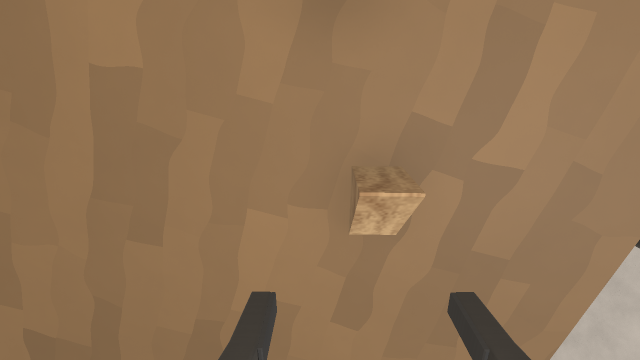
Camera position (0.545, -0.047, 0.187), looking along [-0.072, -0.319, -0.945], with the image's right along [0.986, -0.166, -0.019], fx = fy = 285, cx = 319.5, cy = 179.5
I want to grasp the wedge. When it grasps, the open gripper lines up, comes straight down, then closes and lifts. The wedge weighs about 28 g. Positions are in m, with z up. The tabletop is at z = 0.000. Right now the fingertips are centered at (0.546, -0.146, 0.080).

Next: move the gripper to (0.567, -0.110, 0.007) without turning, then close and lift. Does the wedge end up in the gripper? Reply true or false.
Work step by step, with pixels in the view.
Open fingertips: (313, 175) and (434, 174)
Their height above the table: 0.007 m
Way in: clear.
The fingers overlap it by 0.041 m from their tips.
Width at the pads: 0.033 m
Once gripped, the pads press on it head-on.
Weight: about 28 g
Center of mass: (379, 200), 0.016 m horizontally from the middle of where it's gripped
The pads can hold that.
Answer: true
